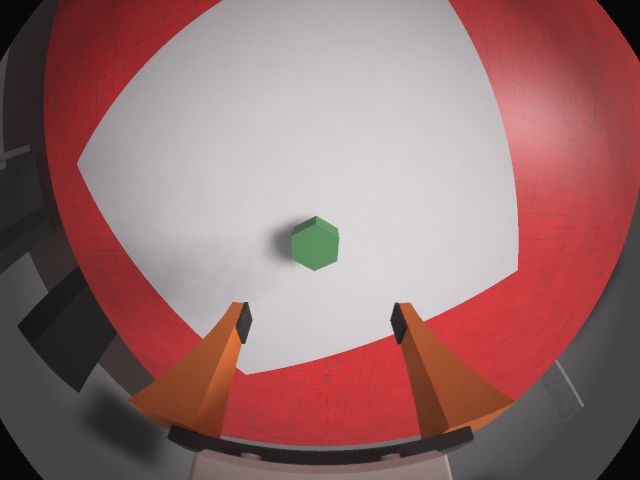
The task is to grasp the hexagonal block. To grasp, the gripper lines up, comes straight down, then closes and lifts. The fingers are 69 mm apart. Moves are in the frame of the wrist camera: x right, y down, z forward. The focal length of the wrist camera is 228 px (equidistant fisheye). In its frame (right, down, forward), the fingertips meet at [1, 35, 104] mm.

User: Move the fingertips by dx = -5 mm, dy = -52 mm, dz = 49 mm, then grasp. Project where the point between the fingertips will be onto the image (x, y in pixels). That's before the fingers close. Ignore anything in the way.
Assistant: [313, 214]

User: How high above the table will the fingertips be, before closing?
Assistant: 11 mm

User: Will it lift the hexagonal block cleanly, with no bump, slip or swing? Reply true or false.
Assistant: false
